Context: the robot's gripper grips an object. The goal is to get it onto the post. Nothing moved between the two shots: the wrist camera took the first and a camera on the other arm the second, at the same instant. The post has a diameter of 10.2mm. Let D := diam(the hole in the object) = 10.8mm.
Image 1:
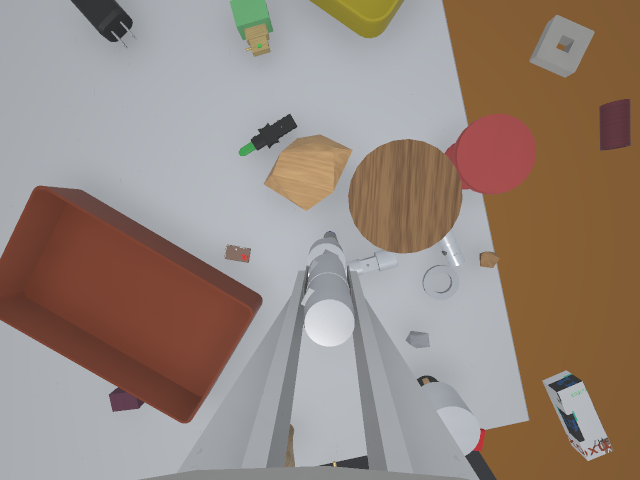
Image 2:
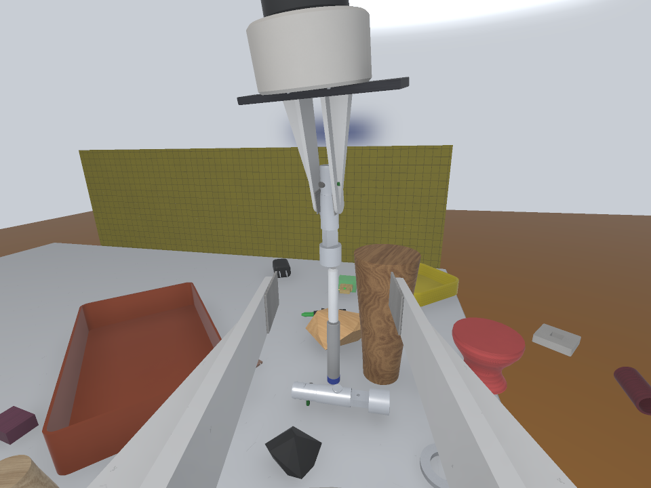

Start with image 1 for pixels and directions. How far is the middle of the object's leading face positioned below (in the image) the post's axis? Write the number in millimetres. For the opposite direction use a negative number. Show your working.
Leading end at (326, 254), post at (331, 255)
Gap along the axis ≈ 4.5 mm
Pushed straight on, it lands at (326, 253)
Its miss has a component of 1.8 px toward the top of the picture
Scale that way ≈ 1.58 px/mm
Offset = 1.8 / 1.58 = 1.1 mm
Answer: -1.1
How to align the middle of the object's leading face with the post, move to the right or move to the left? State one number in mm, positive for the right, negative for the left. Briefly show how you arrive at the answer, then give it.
Leading end at (326, 254), post at (331, 255)
Gap along the axis ≈ 4.5 mm
Pushed straight on, it lands at (326, 253)
Its miss has a component of 5.4 px to the left
Scale that way ≈ 1.6 px/mm
Offset = 5.4 / 1.6 = 3.4 mm
Answer: 3.4
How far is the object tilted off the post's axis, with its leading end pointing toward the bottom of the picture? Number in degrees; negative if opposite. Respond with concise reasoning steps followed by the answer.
Leading end at (326, 254)
50 mm back along its center line: (327, 279)
If it were straight, that would be at (325, 271)
The difference has a component of 7.9 px toward the bottom of the picture
At about 2.26 px/mm, that's 7.9 / 2.26 = 3.5 mm
Its tail end leans asin(3.5 / 50) = 4° that way, so its leading end points toward the top of the picture
Answer: -4
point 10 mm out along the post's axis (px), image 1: (331, 258)
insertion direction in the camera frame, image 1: [0.03, -0.09, 1.00]
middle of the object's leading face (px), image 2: (330, 262)
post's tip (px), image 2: (333, 268)
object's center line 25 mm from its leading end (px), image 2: (330, 238)
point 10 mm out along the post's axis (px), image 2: (333, 258)
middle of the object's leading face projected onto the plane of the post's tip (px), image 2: (330, 267)
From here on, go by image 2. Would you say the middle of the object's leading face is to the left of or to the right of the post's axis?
left
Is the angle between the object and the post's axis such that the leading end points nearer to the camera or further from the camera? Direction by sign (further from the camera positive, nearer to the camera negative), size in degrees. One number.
4
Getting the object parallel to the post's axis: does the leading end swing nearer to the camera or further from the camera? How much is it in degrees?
nearer, 4°
